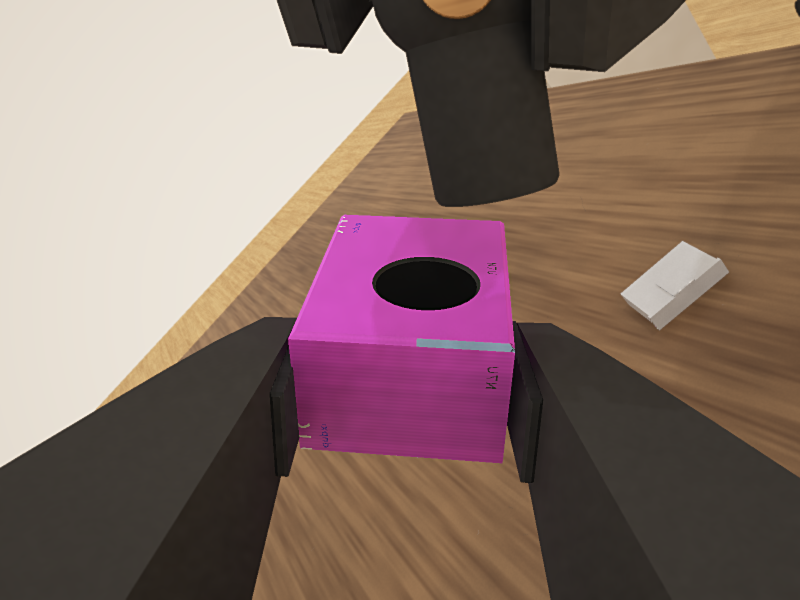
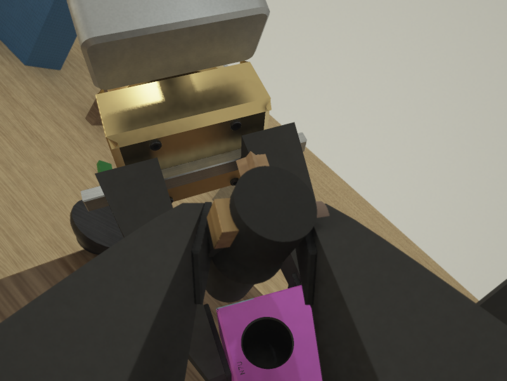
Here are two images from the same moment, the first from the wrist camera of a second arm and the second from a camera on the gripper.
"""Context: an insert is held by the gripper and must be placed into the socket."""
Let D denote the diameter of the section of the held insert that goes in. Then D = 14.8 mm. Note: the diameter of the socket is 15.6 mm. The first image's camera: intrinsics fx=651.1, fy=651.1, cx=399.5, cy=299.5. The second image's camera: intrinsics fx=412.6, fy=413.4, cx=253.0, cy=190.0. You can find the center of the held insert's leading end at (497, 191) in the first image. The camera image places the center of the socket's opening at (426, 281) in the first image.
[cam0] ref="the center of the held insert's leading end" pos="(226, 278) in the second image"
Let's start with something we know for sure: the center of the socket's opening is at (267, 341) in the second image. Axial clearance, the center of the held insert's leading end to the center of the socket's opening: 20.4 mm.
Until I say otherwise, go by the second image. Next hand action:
Swing the insert's tail end 17° left and 9° away from the camera, pivoting on its tip. Shift the insert 12.1 mm right and 10.7 mm towards the camera. Then guide it straight in.
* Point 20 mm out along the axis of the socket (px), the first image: (429, 155)
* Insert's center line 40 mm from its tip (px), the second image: (270, 210)
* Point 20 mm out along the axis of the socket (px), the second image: (269, 312)
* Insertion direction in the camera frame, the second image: [0.00, 0.68, 0.74]
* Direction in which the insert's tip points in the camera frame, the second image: [-0.29, 0.54, 0.79]
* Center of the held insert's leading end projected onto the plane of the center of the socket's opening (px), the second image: (229, 310)
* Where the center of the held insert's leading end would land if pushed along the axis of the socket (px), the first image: (485, 334)
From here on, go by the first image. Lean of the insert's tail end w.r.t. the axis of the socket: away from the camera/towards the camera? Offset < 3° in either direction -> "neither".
Away
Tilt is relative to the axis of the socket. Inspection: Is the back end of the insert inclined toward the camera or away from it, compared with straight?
The back end is inclined 13° away from the camera.
